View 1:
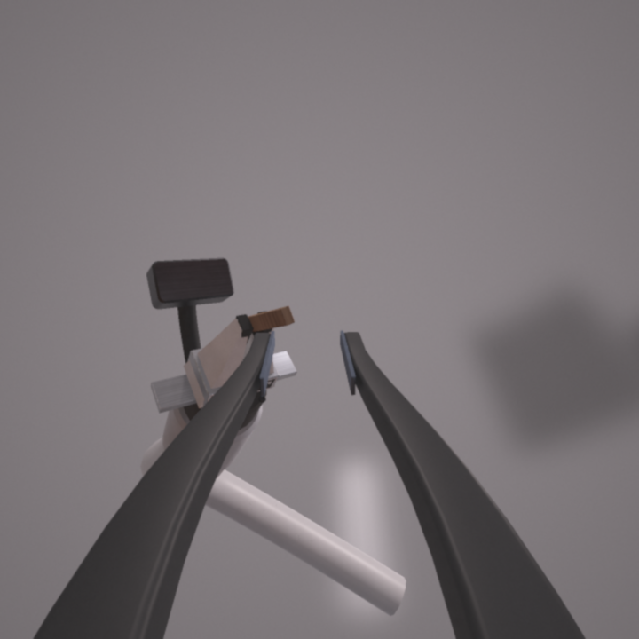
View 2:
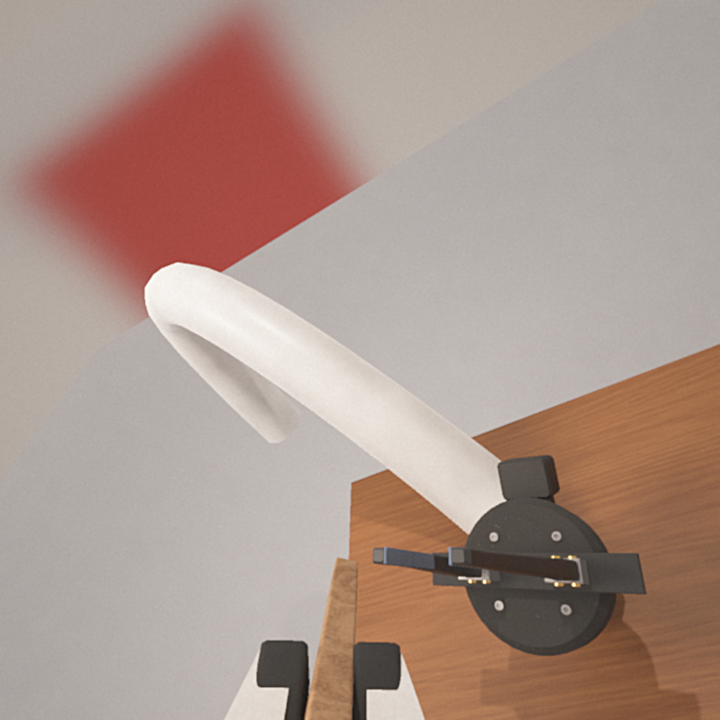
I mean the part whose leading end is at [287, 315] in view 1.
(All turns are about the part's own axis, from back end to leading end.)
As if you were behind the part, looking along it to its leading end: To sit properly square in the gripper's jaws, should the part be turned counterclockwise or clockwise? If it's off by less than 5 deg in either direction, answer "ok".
Counterclockwise

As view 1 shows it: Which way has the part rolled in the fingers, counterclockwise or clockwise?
Counterclockwise

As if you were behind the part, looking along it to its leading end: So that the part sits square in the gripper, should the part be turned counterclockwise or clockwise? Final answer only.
Counterclockwise

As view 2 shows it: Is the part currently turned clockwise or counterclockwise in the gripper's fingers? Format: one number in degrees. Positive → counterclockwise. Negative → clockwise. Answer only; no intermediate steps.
-11
